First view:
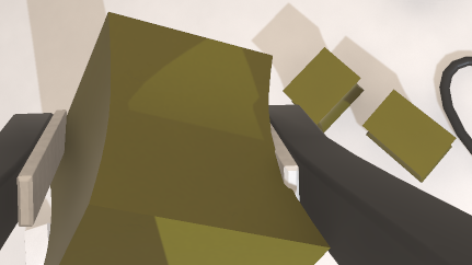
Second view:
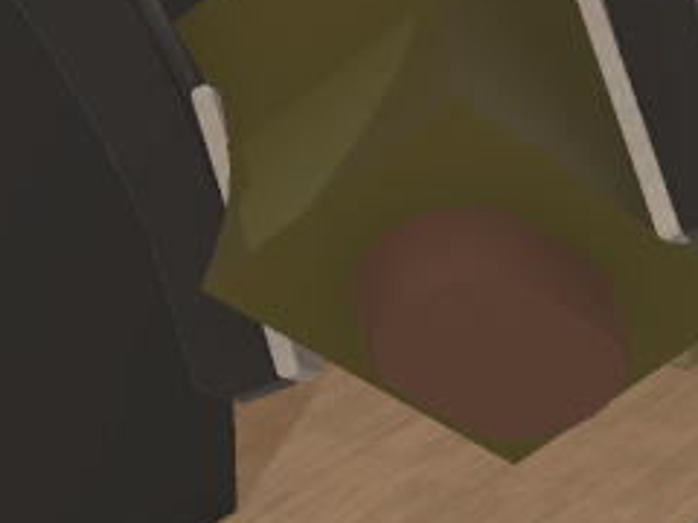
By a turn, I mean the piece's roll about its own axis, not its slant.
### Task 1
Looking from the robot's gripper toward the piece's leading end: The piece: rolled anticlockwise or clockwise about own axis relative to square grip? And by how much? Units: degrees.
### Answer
Clockwise, 21°
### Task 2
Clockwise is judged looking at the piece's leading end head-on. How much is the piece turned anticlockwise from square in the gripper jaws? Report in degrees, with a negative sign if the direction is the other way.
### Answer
21
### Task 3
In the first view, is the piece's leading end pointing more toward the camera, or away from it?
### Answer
Away
